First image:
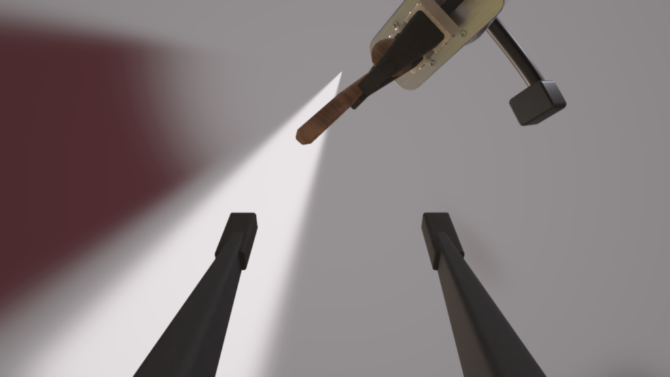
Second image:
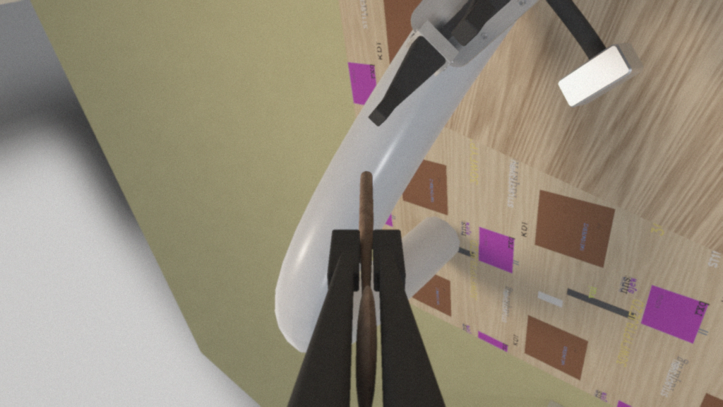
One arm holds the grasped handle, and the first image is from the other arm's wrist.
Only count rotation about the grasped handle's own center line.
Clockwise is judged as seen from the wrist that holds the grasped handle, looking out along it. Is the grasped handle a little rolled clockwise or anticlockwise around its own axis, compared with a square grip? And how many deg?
Clockwise, 4°
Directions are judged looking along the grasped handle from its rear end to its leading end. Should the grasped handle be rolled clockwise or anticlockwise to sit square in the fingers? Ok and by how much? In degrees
Anticlockwise, 4°
